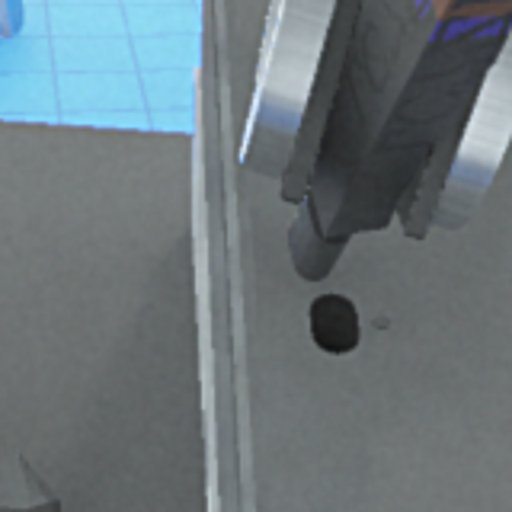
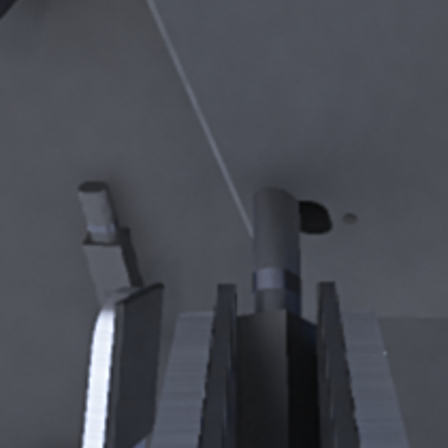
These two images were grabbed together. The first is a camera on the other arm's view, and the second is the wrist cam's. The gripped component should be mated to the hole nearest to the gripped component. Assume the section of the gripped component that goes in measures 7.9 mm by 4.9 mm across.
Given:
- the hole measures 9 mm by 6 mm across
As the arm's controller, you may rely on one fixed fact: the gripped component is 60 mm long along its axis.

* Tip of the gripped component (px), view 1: x=308, y=253
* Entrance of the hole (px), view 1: x=334, y=323
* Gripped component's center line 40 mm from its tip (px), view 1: x=414, y=48
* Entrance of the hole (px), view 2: x=310, y=218
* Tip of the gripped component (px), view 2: x=276, y=197
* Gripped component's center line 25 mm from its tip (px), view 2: x=279, y=395
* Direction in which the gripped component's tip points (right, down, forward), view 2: [-0.02, -0.85, 0.52]
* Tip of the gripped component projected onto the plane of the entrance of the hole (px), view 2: x=278, y=182
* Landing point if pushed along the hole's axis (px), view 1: x=306, y=265

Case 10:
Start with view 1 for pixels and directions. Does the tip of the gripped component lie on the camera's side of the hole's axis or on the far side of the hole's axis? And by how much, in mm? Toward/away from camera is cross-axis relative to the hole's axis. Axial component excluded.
Far side, 7.8 mm

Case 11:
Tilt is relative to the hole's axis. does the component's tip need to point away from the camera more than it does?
no

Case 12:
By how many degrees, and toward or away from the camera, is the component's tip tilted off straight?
12 degrees, away from the camera.

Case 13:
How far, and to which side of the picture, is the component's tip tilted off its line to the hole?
9° to the left

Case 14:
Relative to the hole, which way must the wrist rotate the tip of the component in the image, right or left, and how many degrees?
Right, 9 degrees

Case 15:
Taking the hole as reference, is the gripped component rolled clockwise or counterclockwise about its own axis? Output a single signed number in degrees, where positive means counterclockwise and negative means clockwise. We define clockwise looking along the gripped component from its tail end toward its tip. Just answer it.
12

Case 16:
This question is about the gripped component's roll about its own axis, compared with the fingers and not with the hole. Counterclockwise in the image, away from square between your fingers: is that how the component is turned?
Yes

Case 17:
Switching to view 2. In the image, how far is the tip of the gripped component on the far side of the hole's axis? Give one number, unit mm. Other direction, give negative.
-7.6
